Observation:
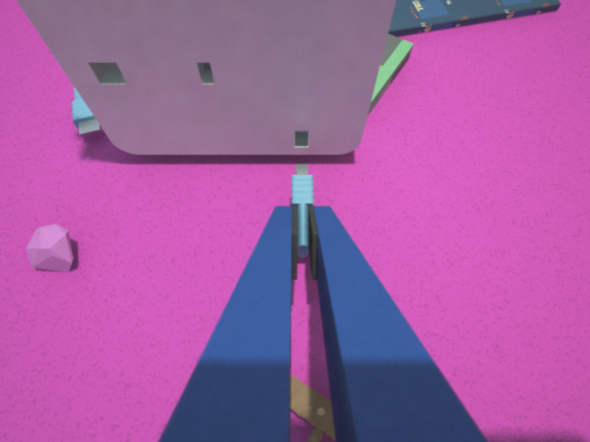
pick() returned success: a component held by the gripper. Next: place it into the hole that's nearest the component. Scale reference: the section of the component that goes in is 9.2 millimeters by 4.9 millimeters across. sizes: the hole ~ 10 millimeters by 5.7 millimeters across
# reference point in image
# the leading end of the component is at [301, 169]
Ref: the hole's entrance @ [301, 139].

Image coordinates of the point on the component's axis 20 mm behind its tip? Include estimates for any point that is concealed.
[302, 211]

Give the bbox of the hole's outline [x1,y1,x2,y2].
[294, 131, 308, 147]

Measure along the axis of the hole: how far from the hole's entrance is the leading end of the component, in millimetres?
10.8 mm

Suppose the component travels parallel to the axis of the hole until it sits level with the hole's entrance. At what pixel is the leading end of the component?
[301, 149]

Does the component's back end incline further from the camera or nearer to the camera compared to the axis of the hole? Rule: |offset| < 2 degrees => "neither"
neither

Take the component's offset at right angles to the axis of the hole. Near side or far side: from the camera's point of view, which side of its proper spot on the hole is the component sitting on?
Far side

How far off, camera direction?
6.6 mm too far from the camera.

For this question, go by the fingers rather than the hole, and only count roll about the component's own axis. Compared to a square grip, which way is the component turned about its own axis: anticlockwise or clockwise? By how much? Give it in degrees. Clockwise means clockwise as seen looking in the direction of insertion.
0 degrees

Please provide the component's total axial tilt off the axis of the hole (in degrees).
0
